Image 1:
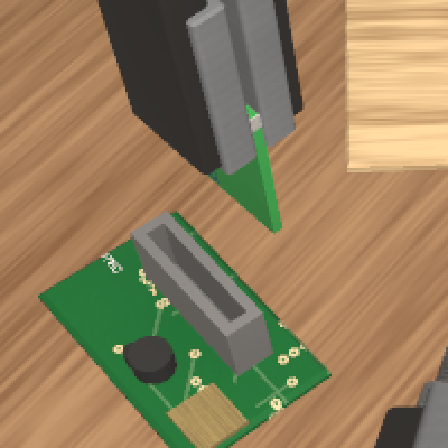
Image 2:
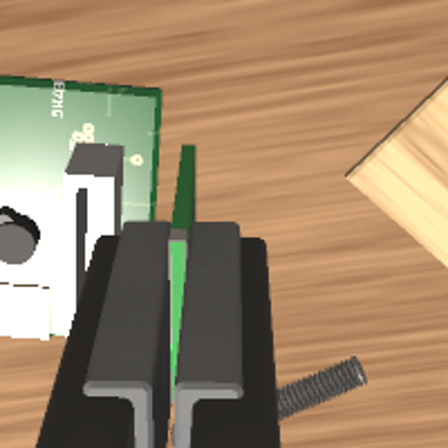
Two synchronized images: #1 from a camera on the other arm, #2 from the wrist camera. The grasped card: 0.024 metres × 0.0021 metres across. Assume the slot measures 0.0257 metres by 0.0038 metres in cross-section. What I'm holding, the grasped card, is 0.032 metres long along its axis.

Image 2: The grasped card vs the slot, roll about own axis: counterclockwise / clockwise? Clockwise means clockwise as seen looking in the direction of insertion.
Counterclockwise
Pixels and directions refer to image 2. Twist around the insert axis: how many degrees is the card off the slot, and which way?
4°, counterclockwise
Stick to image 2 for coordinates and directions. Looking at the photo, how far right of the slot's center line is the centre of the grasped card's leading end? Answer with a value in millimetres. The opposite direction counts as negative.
14.4
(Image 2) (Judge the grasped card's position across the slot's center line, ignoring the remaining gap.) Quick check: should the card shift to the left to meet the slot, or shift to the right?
It should shift to the left.
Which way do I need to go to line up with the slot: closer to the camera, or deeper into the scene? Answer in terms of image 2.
Deeper into the scene.
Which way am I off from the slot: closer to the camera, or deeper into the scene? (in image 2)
Closer to the camera.
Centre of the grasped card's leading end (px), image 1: x=236, y=194
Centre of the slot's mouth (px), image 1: x=195, y=272
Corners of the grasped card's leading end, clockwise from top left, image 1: x=190, y=161, x=199, y=155, x=283, y=228, x=274, y=235
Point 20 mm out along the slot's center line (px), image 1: x=175, y=204
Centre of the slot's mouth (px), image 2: x=87, y=260
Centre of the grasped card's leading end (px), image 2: x=189, y=215
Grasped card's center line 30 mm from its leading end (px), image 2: x=179, y=316
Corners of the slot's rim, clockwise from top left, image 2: x=76, y=187, x=101, y=189, x=97, y=328, x=74, y=326
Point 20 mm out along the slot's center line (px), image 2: x=67, y=327
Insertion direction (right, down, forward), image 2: [0.01, -0.44, 0.90]
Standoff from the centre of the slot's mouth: 0.2 mm
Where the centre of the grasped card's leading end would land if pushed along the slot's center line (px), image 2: x=189, y=214
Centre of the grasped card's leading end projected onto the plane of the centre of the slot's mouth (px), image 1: x=236, y=195
